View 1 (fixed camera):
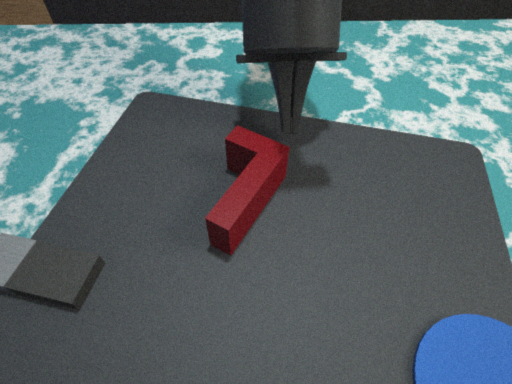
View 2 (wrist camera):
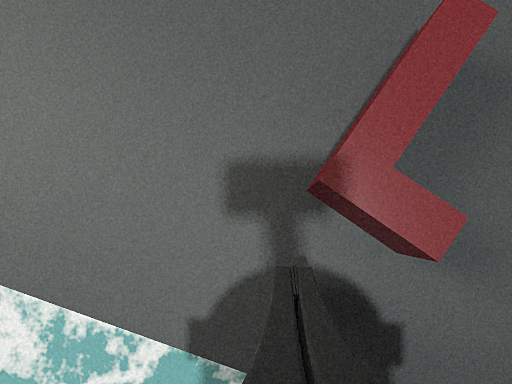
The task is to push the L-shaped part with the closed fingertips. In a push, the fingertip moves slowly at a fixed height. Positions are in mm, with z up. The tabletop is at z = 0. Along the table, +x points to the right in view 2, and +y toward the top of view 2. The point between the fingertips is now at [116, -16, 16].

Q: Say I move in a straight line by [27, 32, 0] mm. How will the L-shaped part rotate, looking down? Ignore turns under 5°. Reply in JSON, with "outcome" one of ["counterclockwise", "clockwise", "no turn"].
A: {"outcome": "no turn"}
